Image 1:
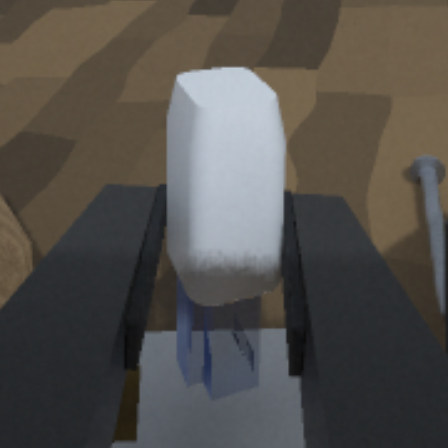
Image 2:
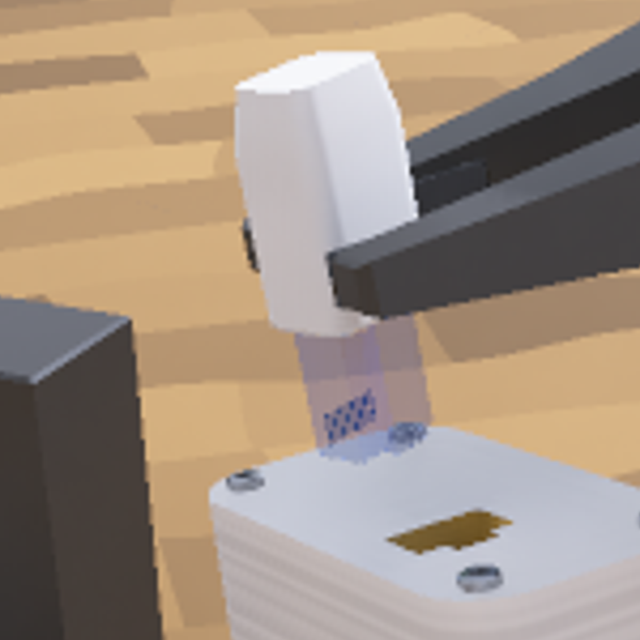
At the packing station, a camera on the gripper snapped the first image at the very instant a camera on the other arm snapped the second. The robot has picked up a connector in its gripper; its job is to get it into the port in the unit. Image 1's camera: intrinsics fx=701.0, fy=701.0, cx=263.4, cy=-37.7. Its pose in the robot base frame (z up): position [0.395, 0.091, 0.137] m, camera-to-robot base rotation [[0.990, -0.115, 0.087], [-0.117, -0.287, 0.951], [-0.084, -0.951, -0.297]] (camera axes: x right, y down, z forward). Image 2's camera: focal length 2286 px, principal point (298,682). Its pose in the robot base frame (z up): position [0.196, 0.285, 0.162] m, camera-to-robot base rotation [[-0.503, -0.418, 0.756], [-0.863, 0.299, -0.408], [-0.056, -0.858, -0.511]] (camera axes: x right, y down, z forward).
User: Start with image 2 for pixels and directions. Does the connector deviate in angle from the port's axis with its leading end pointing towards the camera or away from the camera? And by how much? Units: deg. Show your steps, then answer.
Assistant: If it were straight, the connector would be seen about 74° from end-on
It's seen about 69° from end-on
Its back end leans 74 - 69 = 5° towards the camera, so its leading end points away from the camera
Final answer: 5 deg away
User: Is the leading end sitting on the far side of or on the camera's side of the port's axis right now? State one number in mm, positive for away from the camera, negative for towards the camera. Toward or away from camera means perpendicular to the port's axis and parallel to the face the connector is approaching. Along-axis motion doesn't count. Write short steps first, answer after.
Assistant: Image 2: leading end at (376,440), port at (449,531)
Image 1: leading end at (220,363), port at (113,401)
Let g be the gap along the axis, d the offset away from image 2's camera, and s the offset to the right in image 2
s ≈ -6.4 mm
In image 2 it looks 10.8 mm out along the axis: 0.95 g + 0.32 d = 10.8
In image 1 it looks 14.4 mm across the axis (right is positive): 0.84 d - 0.55 s = 14.4
Solving: g = 7.0 mm, d = 13.0 mm
Final answer: 13.0
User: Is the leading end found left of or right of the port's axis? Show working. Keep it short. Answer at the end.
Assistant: Leading end at (376,440), port at (449,531)
Gap along the axis ≈ 7.0 mm
Pushed straight in, it lands at (384,500)
Its miss has a component of 60.2 px left
Scale that way ≈ 9.33 px/mm
Offset = 60.2 / 9.33 = 6.5 mm
Final answer: Left
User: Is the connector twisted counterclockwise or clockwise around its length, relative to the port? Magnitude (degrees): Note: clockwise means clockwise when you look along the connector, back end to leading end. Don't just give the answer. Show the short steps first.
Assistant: Across its leading end, its midline runs from (340,460) to (411,419)
Matched to the port, that would run from (331,458) to (420,422)
So it's rolled about 16° counterclockwise
Final answer: 16 deg counterclockwise
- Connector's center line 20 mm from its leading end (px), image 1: (222,232)
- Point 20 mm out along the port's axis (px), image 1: (116,282)
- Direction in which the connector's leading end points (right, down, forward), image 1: [-0.03, 0.98, 0.20]
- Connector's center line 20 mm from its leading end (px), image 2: (342,264)
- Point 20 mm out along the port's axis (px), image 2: (426,345)
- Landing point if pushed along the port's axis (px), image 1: (217,403)
